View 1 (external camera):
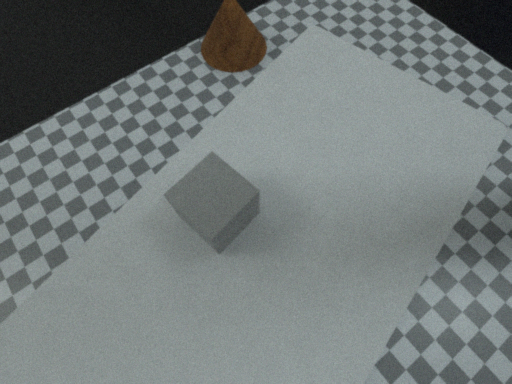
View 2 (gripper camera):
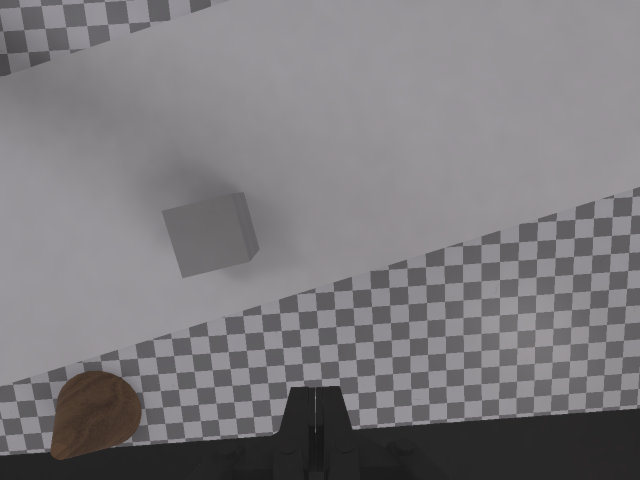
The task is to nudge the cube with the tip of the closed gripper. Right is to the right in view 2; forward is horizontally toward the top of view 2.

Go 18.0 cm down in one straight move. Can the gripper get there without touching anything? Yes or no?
Yes
